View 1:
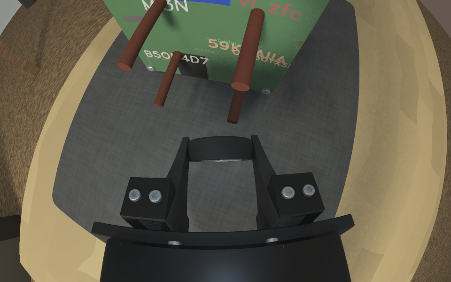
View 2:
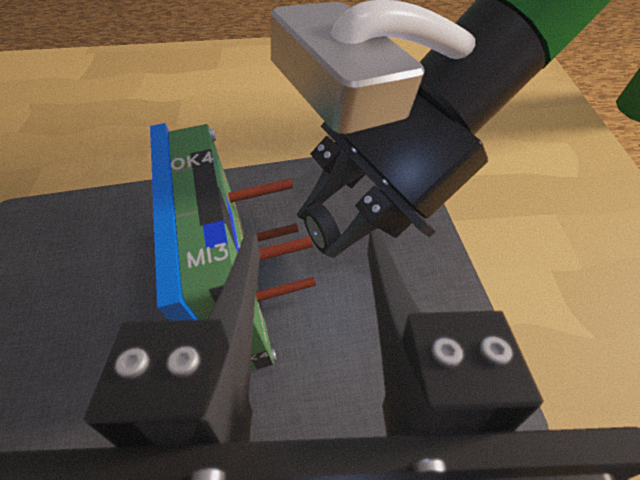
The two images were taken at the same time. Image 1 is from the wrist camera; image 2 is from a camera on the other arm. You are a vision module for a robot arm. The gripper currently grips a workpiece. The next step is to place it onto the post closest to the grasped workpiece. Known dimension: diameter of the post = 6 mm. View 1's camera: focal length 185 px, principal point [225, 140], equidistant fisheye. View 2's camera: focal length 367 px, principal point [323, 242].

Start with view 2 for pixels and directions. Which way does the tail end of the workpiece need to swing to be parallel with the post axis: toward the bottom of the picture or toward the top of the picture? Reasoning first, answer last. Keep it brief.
Leading end at [315, 232]
10 mm back along its center line: [327, 226]
If it were straight, that would be at [328, 229]
The difference has a component of 2.9 px toward the top of the picture
At about 1.43 px/mm, that's 2.9 / 1.43 = 2.0 mm
Its tail end leans asin(2.0 / 10) = 12° that way, so its leading end points toward the bottom of the picture
Answer: down
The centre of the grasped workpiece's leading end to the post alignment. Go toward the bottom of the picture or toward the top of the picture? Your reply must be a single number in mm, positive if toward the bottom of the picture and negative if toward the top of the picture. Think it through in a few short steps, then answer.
Leading end at [315, 232], post at [297, 227]
Gap along the axis ≈ 11.0 mm
Pushed straight on, it lands at [299, 236]
Its miss has a component of 9.2 px toward the bottom of the picture
Scale that way ≈ 1.45 px/mm
Offset = 9.2 / 1.45 = 6.3 mm
Answer: -6.3
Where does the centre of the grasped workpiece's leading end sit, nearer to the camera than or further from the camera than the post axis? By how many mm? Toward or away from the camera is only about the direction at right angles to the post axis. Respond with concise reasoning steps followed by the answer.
View 2: leading end at [315, 232], post at [297, 227]
View 1: leading end at [220, 141], post at [232, 122]
Let g be the gap along the axis, d the offset away from view 2's camera, and s the offset downward in view 2
s ≈ 6.3 mm
In view 2 it looks 10.8 mm out along the axis: 1.0 g - 0.08 d = 10.8
In view 1 it looks -3.9 mm across the axis (right is positive): 0.59 d - 0.81 s = -3.9
Solving: g = 11.0 mm, d = 2.0 mm
Answer: further, 2.0 mm
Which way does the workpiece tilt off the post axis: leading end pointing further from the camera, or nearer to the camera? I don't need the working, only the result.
nearer
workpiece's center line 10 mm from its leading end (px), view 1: [220, 159]
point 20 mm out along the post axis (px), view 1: [223, 158]
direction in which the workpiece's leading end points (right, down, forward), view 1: [-0.03, -0.99, 0.15]
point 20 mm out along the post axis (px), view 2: [325, 220]
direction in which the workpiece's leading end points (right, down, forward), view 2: [-0.85, 0.44, -0.29]
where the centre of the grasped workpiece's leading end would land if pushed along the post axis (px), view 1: [224, 122]
